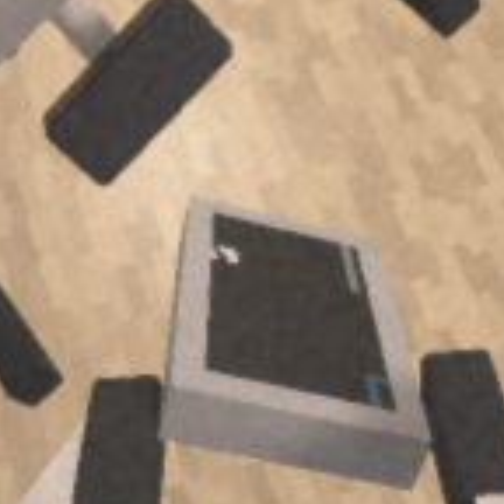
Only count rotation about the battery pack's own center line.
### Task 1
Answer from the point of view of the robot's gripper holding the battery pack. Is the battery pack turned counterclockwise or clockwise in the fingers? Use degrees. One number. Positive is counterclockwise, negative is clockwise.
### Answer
-20

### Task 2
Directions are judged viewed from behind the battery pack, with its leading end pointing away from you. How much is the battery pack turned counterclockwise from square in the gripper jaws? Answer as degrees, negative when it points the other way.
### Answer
-20
